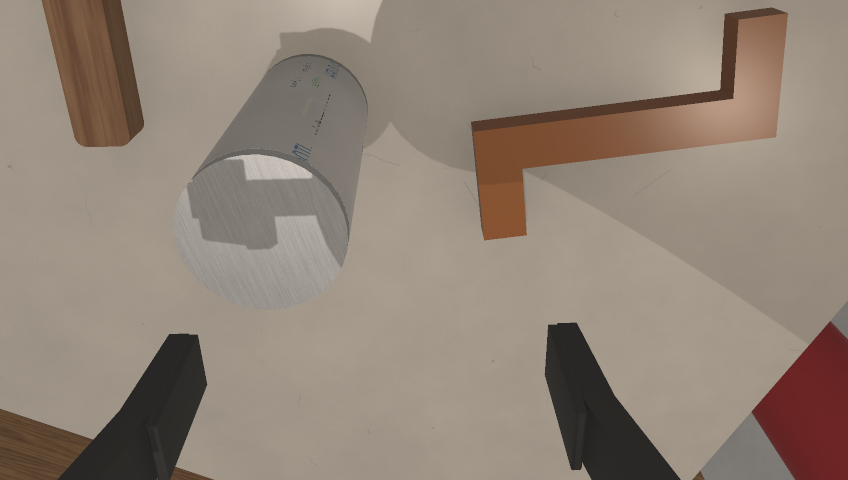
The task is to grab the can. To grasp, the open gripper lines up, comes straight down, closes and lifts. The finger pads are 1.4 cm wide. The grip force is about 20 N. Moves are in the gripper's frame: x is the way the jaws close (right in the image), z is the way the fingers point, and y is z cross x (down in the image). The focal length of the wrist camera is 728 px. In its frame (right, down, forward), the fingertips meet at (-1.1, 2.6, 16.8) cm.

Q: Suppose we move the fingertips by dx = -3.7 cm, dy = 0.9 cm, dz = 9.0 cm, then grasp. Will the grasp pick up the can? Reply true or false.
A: true

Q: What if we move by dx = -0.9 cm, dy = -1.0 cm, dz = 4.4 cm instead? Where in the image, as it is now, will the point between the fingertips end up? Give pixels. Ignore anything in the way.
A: (347, 231)

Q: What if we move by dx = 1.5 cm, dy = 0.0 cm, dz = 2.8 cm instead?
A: (435, 290)

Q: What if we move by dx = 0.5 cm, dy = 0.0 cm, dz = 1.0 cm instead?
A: (395, 329)

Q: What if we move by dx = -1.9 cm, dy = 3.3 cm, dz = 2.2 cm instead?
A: (316, 407)

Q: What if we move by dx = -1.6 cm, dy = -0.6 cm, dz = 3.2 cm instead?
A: (317, 265)

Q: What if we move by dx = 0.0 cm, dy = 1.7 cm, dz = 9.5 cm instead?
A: (387, 236)

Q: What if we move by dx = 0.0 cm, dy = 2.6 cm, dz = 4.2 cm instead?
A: (384, 344)
